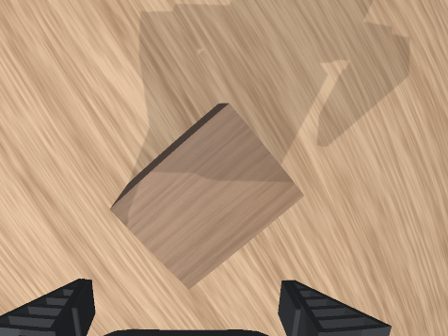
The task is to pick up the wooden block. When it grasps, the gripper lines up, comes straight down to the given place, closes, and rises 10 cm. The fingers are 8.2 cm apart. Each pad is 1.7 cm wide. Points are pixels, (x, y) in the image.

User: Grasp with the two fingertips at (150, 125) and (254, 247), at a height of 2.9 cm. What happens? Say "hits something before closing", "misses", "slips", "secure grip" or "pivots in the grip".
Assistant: secure grip
